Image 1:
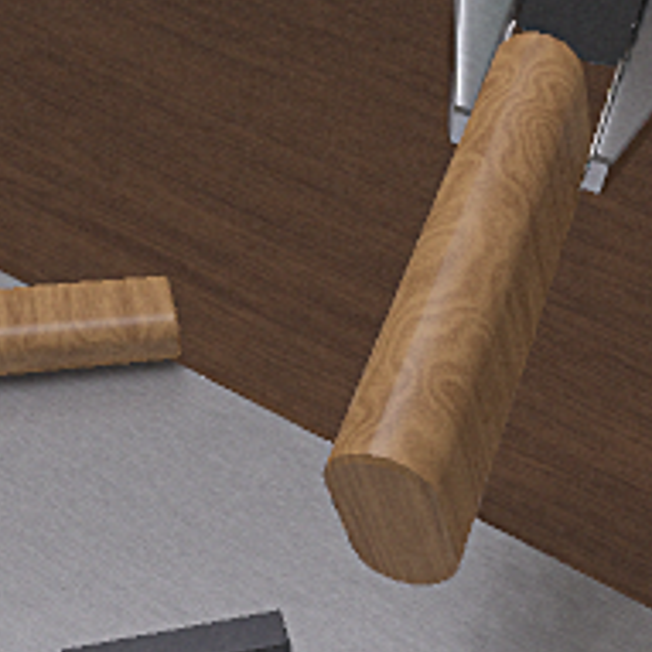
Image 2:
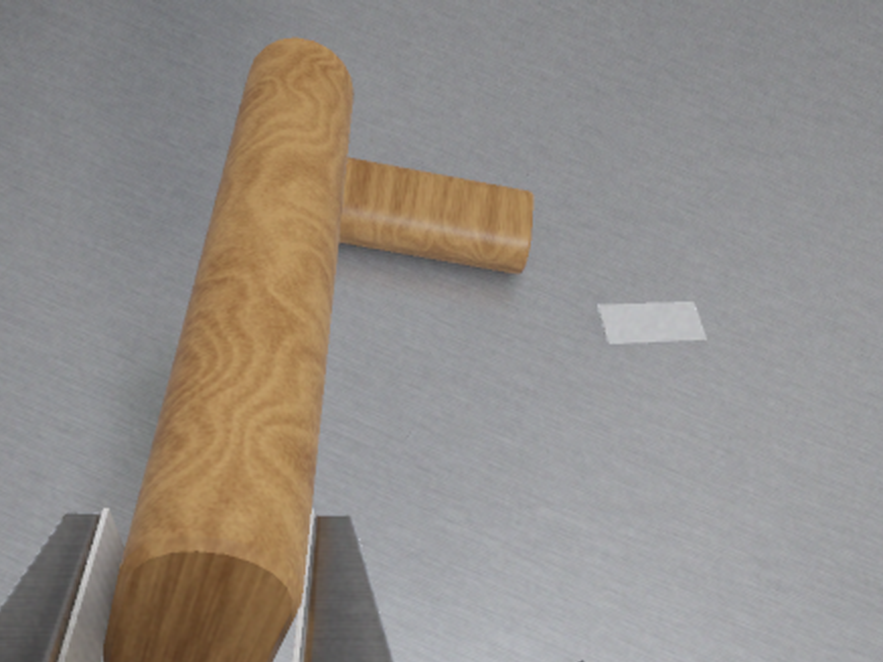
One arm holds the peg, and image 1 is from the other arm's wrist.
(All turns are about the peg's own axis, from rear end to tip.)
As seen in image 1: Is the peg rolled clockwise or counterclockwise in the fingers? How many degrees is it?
Counterclockwise, 20°
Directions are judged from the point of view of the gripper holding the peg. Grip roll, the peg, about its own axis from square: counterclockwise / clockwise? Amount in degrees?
Clockwise, 20°
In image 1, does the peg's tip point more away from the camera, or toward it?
Toward
